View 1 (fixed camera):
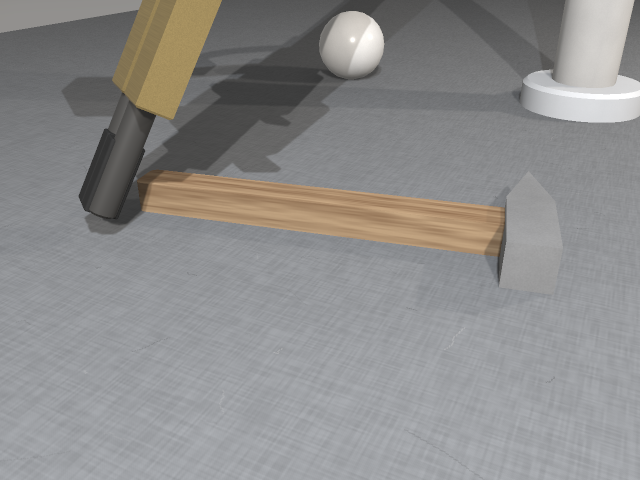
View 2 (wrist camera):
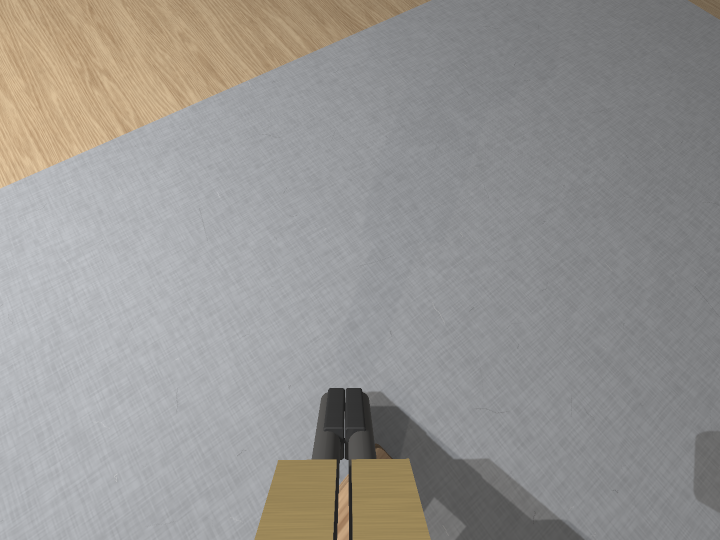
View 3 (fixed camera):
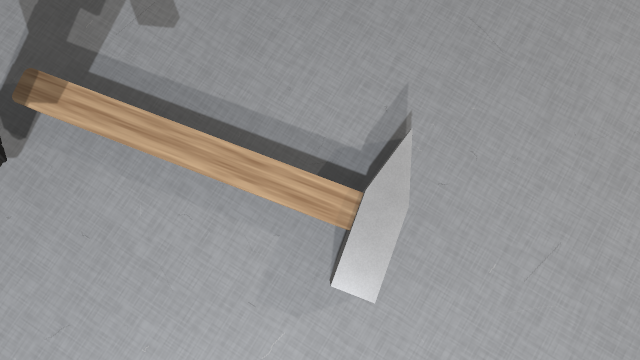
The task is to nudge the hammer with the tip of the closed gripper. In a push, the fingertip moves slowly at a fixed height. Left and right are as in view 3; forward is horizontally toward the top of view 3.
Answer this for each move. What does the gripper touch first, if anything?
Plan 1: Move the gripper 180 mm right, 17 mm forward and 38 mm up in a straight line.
Nothing
